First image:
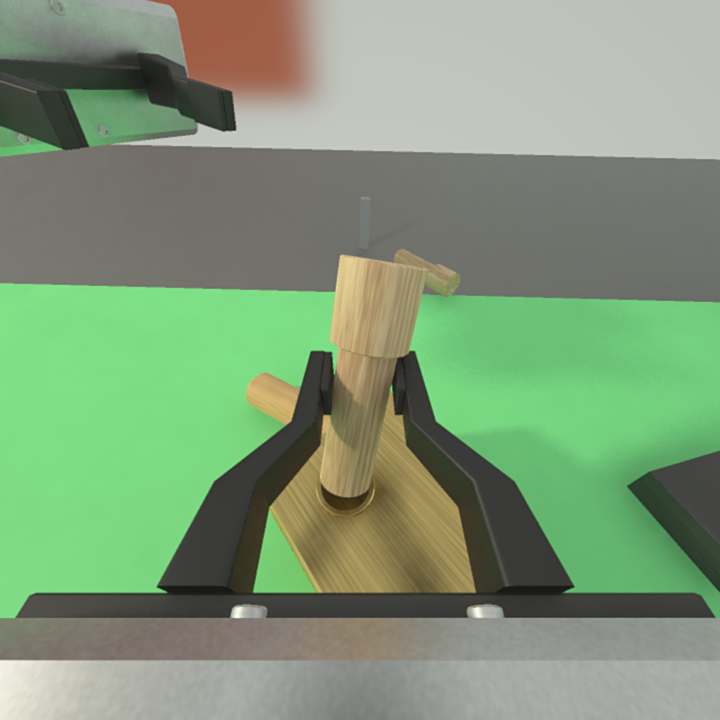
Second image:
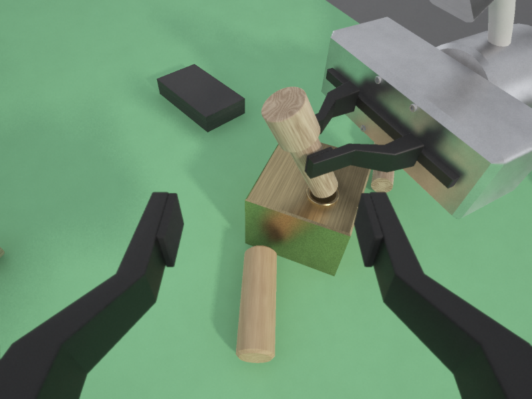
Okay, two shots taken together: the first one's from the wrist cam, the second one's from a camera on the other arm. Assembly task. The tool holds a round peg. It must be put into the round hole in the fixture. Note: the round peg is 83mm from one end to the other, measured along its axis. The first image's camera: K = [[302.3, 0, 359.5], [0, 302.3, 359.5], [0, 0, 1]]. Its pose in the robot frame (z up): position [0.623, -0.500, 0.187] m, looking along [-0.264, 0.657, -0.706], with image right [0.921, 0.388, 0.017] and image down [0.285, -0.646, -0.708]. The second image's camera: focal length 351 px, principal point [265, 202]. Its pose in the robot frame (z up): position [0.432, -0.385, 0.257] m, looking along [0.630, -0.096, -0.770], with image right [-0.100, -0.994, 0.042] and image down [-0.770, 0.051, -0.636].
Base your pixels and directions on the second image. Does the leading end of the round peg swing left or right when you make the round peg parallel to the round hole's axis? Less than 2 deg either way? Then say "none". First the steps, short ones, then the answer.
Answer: Leading end at [324, 186]
50 mm back along its center line: [302, 141]
If it were straight, that would be at [338, 132]
The difference has a component of 32.3 px left
At about 1.61 px/mm, that's 32.3 / 1.61 = 20.1 mm
Its top leans asin(20.1 / 50) = 24° that way, so its leading end points right
So: left
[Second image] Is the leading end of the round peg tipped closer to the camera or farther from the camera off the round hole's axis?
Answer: farther
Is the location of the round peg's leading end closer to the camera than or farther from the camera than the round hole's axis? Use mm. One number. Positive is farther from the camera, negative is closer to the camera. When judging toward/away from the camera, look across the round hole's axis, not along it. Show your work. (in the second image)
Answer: The second image: leading end at [324, 186], round hole at [322, 192]
The first image: leading end at [345, 477], round hole at [345, 484]
Let g be the gap along the axis, d the offset away from the second image's camera, and s the offset to the right in the second image
s ≈ 0.0 mm
In the second image it looks 4.5 mm out along the axis: 0.68 g + 0.73 d = 4.5
In the first image it looks 2.5 mm out along the axis: 0.39 g - 0.7 d - 0.6 s = 2.5
Solving: g = 6.5 mm, d = 0.1 mm
So: 0.1
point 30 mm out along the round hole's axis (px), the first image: [344, 448]
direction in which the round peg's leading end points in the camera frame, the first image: [-0.16, 0.93, 0.33]
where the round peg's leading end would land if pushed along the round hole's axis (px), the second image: [322, 192]
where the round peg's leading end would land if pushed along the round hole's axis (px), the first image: [345, 484]
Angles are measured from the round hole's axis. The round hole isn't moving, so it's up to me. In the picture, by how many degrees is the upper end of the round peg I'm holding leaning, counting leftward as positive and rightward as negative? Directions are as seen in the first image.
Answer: -10°
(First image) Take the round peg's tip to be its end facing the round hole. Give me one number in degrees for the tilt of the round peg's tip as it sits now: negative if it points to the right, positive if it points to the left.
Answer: +10°
